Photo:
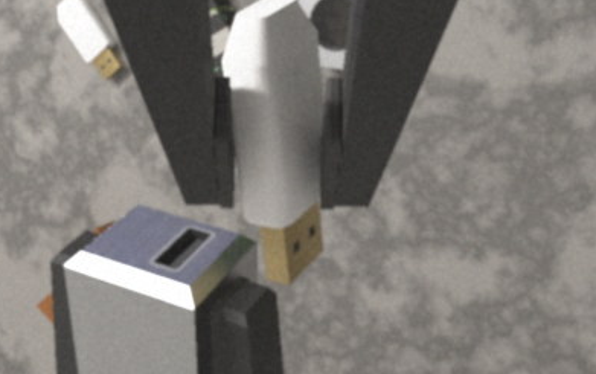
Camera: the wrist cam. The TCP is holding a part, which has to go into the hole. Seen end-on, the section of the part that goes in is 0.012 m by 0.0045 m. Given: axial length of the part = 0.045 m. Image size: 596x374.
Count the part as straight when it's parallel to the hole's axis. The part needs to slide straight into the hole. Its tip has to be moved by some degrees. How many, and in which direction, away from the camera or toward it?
4 degrees, away from the camera.
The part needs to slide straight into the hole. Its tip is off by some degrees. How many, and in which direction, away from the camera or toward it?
4 degrees, toward the camera.
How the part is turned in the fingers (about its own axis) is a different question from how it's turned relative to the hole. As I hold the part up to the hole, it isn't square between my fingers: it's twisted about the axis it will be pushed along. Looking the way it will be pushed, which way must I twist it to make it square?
Counterclockwise
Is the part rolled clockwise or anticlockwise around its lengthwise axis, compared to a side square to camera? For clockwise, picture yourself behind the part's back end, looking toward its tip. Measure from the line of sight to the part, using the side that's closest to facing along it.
Clockwise
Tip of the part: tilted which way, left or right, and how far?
7° to the right
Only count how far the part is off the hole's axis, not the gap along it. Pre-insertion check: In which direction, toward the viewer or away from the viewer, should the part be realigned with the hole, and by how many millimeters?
Away from the viewer, 9 mm
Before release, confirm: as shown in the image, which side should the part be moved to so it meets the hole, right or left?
Left
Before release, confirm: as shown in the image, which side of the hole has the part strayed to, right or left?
Right
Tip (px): (295, 265)
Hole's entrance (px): (183, 248)
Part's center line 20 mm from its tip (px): (283, 158)
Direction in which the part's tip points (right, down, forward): [0.11, 0.87, 0.48]
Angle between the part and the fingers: 37°
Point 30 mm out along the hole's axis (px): (174, 93)
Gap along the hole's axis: 2 mm
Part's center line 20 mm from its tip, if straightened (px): (298, 162)
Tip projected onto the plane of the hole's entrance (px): (295, 276)
